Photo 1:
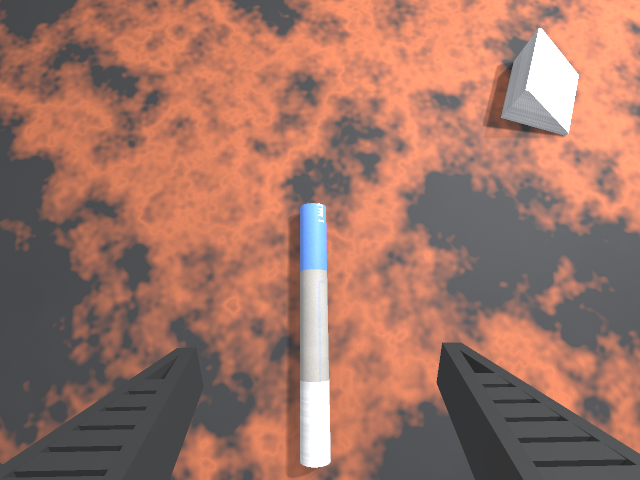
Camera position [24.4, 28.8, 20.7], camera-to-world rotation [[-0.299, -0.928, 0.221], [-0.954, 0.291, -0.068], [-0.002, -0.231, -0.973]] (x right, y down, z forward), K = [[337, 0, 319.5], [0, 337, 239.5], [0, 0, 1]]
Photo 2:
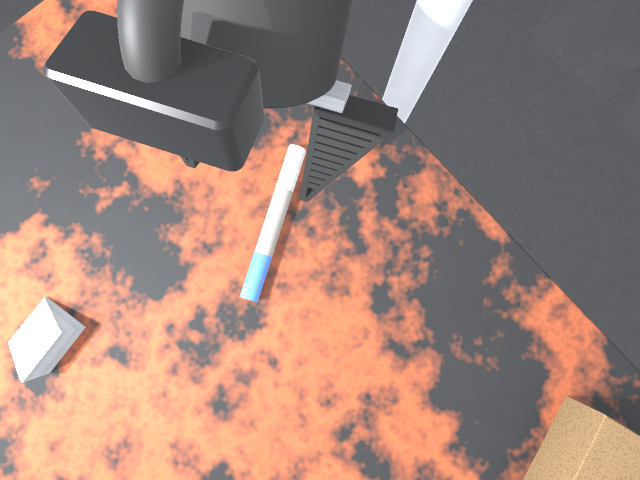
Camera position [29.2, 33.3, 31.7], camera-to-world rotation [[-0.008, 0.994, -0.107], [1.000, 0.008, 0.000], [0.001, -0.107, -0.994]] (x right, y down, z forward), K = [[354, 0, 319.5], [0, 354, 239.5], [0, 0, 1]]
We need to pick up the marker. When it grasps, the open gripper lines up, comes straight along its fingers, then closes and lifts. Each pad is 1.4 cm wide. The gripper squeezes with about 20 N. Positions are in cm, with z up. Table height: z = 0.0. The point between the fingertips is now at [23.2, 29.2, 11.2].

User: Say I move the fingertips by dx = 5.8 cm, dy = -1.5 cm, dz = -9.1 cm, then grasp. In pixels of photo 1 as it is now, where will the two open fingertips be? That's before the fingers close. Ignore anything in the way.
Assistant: [258, 234] and [370, 232]

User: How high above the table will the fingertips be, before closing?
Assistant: 2.0 cm

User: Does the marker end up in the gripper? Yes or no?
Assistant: No

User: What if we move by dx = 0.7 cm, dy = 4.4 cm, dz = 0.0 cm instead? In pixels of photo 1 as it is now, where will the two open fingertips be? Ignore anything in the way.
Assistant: [30, 394] and [273, 390]

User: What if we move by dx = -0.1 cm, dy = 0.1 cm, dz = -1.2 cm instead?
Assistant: [209, 366] and [422, 362]

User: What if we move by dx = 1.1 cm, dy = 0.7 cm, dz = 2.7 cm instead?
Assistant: [107, 339] and [434, 333]

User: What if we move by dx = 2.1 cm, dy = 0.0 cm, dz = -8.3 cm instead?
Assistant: [246, 305] and [369, 303]
